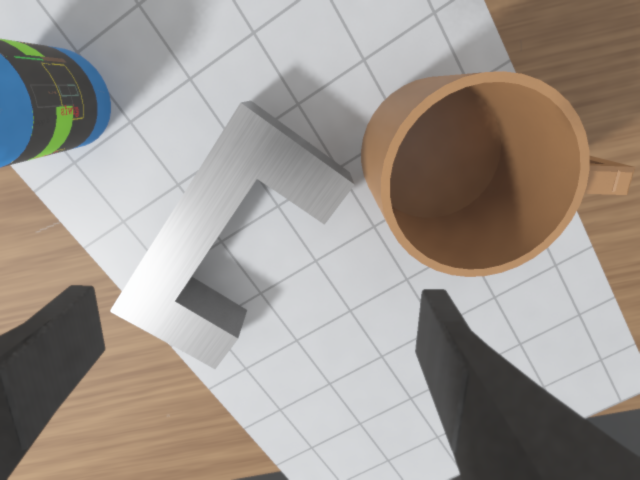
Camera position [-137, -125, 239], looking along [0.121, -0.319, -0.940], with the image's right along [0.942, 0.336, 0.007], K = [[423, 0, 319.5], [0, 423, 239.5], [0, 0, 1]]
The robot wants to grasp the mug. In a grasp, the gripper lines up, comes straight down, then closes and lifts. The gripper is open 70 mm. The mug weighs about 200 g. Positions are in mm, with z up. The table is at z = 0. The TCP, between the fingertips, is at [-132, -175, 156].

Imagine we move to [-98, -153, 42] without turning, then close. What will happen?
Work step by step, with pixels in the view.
Open fingertips: [298, 175] and [447, 177]
Their height above the table: 42 mm
Way in: clear.
The fingers overlap it by 36 mm from their tips.
Width at the pads: 6 mm
Once gripped, the pads press on it about 10° from head-on.
Weight: about 200 g
Center of mass: [461, 163], 44 mm horizontally from the middle of where it's gripped
The pads can hold that.
Answer: It's held firmly, and lifts cleanly.

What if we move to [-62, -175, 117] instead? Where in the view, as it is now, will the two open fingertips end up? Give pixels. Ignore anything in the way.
[373, 317] and [584, 320]

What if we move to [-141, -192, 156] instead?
[50, 370] and [352, 372]

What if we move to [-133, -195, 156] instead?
[85, 390] and [381, 392]
